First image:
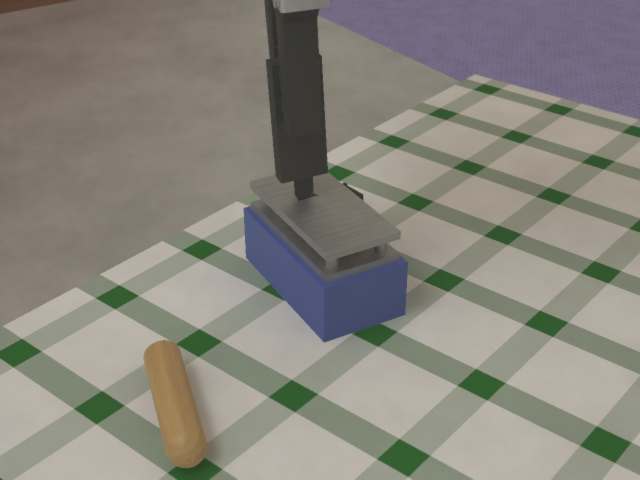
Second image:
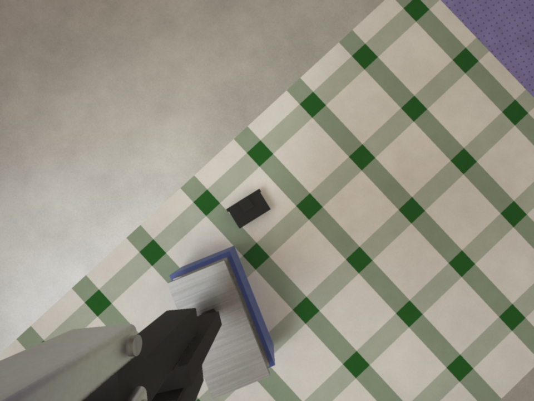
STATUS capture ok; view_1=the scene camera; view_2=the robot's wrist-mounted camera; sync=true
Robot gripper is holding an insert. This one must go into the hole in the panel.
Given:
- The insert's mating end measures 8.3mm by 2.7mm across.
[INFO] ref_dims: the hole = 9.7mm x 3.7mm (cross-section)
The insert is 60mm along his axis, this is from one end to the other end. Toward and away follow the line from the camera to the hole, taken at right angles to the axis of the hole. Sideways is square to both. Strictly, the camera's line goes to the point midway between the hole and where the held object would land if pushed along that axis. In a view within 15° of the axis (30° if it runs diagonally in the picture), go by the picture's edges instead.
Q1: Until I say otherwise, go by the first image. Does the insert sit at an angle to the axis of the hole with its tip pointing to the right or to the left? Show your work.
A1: Tip at (303, 196)
20 mm back along its center line: (300, 152)
If it were straight, that would be at (302, 152)
The difference has a component of 2.5 px to the left
At about 2.5 px/mm, that's 2.5 / 2.5 = 1.0 mm
Its tail end leans asin(1.0 / 20) = 3° that way, so its tip points to the right
Answer: right

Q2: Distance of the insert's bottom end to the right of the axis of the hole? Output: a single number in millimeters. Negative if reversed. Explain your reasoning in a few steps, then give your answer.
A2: Tip at (303, 196), hole at (306, 196)
Gap along the axis ≈ 0.3 mm
Pushed straight in, it lands at (303, 196)
Its miss has a component of 3.2 px to the left
Scale that way ≈ 2.43 px/mm
Offset = 3.2 / 2.43 = 1.3 mm
Answer: -1.3
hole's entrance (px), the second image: (208, 314)
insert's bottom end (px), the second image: (206, 315)
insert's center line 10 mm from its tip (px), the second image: (201, 322)
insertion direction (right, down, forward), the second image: [-0.01, 0.03, 1.00]
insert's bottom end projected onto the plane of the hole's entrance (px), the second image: (206, 315)
